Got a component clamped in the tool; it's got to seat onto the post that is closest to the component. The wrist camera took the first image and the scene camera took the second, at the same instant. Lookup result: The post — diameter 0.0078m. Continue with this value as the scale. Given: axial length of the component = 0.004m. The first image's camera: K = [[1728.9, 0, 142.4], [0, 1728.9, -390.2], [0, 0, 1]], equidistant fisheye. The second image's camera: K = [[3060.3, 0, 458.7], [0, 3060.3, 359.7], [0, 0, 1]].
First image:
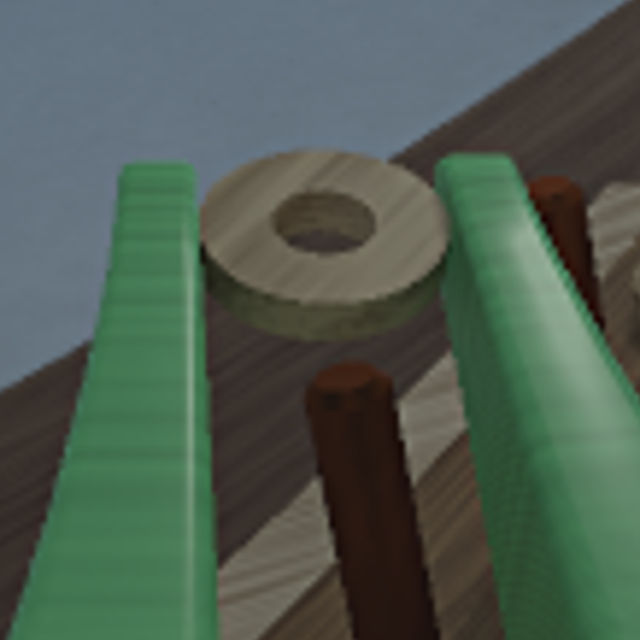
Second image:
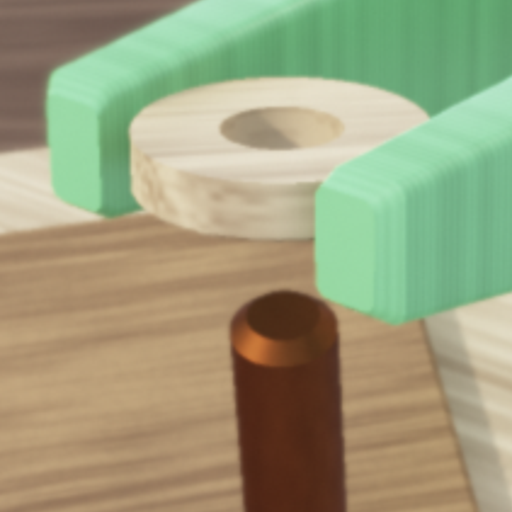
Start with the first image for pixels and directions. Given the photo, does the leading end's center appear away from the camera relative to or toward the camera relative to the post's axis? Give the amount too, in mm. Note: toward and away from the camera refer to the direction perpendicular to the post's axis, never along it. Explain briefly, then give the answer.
The first image: leading end at (321, 261), post at (344, 376)
The second image: leading end at (282, 186), post at (283, 315)
Let g be the gap along the axis, d the offset away from the first image's camera, and s the offset to the right in the first image
s ≈ 0.0 mm
In the first image it looks 9.8 mm out along the axis: 0.88 g + 0.48 d = 9.8
In the second image it looks 8.8 mm out along the axis: 0.73 g - 0.48 d + 0.49 s = 8.8
Solving: g = 11.6 mm, d = -0.8 mm
So: toward, 0.8 mm
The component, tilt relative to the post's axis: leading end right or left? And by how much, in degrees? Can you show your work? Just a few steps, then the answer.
Leading end at (321, 261)
10 mm back along its center line: (328, 165)
If it were straight, that would be at (299, 152)
The difference has a component of 25.5 px right
At about 12.56 px/mm, that's 25.5 / 12.56 = 2.0 mm
Its top leans asin(2.0 / 10) = 12° that way, so its leading end points left
So: left, 12°
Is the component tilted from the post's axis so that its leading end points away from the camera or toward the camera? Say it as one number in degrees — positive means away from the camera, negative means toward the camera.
16
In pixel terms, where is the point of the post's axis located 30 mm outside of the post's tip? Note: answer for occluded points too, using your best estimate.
(278, 53)
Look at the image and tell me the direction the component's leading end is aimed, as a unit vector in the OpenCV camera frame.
[0.00, 0.95, 0.31]
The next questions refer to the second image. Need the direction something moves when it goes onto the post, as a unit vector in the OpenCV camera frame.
[0.01, 0.72, 0.70]
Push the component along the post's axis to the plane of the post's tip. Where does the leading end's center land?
(290, 309)
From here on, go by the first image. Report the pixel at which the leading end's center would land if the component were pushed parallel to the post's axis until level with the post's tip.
(345, 380)
